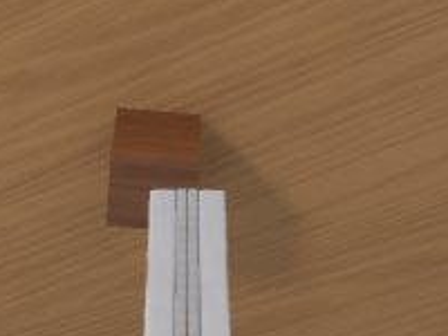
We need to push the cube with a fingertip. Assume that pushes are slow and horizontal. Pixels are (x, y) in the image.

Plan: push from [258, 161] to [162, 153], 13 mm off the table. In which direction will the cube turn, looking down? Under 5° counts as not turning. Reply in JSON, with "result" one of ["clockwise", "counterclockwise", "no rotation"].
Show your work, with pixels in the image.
In the image, it goes mostly left.
The center of mass is at [154, 169].
The push's line passes above the center of mass.
Pushing left, above the center of mass, turns it counterclockwise.
Answer: {"result": "counterclockwise"}
